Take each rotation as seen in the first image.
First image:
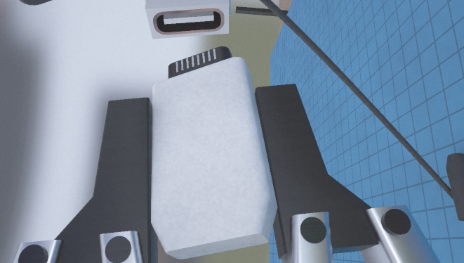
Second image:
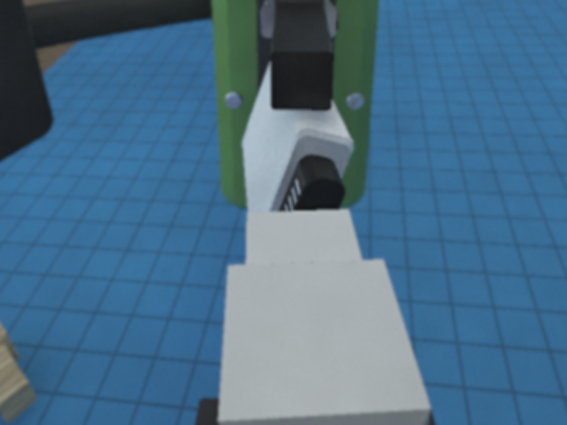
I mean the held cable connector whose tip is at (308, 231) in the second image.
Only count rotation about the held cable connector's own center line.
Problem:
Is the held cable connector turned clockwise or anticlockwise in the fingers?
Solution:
anticlockwise
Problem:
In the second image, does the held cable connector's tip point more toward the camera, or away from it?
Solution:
toward
